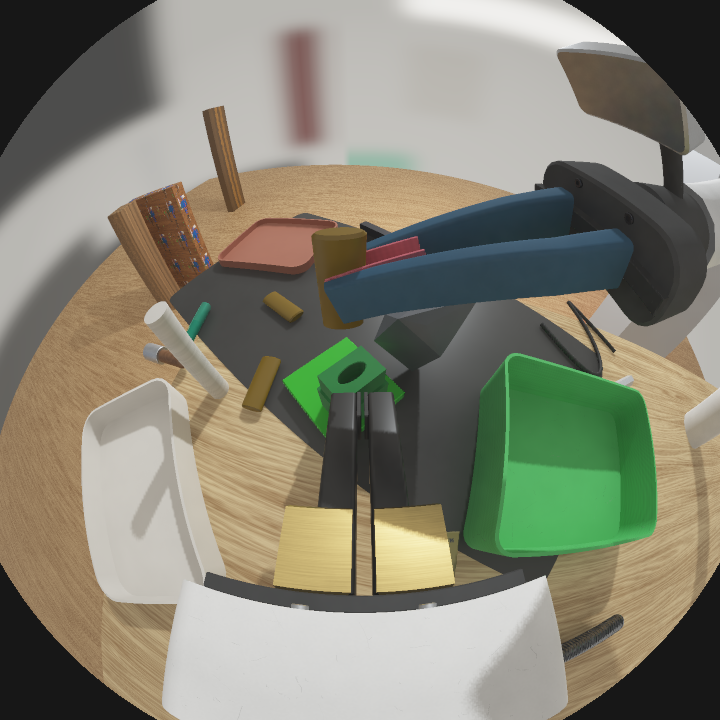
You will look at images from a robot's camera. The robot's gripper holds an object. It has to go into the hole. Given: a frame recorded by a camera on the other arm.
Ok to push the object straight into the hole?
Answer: Not yet. Roll the object 35.7° anticlockwise, as seen from its upper end. Move the object 2.4 mm to the right and 4.0 mm toward the viewer. Then slide it straight in.
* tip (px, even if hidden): [343, 324]
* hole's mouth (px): [351, 372]
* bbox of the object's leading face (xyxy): [326, 319, 360, 329]
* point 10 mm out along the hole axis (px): [351, 363]
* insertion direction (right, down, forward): [0.01, 0.55, 0.83]
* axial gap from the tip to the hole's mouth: 37.9 mm
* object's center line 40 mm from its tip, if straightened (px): [337, 251]
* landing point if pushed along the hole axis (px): [347, 367]
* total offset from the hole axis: 4.7 mm
